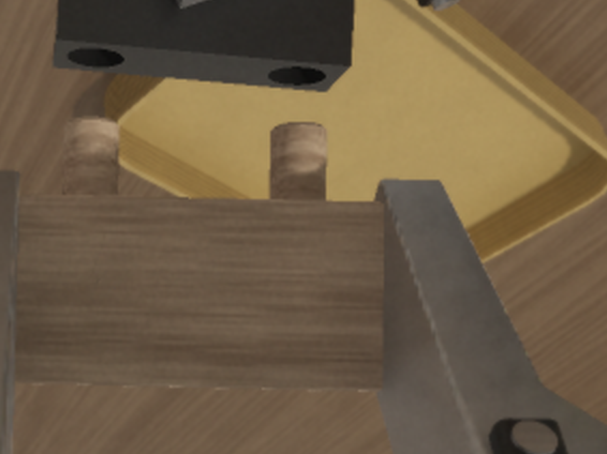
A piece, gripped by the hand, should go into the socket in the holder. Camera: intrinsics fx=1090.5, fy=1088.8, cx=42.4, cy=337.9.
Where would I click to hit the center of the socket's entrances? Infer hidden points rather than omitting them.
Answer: [196, 67]
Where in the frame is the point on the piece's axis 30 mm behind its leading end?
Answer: [191, 330]
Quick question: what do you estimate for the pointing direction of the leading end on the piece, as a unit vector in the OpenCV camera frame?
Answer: [0.02, -1.00, 0.04]
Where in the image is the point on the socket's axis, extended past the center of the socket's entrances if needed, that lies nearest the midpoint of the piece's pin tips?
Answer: [192, 128]
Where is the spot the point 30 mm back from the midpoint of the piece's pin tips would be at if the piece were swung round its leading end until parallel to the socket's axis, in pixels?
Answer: [180, 329]
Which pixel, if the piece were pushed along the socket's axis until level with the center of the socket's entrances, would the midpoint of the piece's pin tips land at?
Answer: [199, 62]
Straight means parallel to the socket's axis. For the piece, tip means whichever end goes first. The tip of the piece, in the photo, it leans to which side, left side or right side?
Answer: left
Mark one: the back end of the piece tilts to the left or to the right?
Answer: right
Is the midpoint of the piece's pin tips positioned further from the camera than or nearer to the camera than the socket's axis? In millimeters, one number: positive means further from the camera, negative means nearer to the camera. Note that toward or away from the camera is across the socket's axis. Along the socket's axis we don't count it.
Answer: -2.1
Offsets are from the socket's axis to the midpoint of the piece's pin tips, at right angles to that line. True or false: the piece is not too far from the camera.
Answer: True
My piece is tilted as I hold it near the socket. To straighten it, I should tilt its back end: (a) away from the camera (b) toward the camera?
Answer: b
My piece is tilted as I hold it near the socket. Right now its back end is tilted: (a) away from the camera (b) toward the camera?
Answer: a
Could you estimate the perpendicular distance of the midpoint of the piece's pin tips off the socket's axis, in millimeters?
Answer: 2.1 mm
